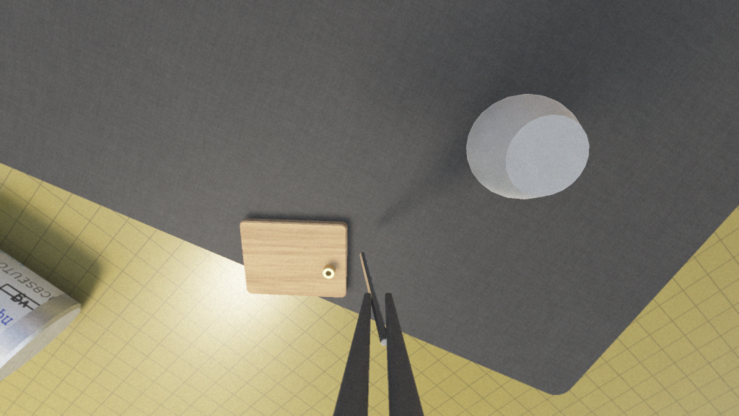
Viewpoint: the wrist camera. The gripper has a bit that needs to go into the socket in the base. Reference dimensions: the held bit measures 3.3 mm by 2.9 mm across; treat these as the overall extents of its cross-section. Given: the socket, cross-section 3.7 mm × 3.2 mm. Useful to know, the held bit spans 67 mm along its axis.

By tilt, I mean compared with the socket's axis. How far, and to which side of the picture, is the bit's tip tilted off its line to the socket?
9° to the left
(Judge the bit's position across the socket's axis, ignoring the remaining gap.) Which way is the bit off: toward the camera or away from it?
Toward the camera, 20 mm.
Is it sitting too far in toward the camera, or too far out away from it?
Too far in toward the camera
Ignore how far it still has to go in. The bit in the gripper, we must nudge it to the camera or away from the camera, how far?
Away from the camera, 20 mm.
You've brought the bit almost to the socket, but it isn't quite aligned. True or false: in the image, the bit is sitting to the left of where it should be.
False
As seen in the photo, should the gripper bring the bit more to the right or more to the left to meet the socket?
It should bring it more to the left.
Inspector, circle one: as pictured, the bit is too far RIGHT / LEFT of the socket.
Right
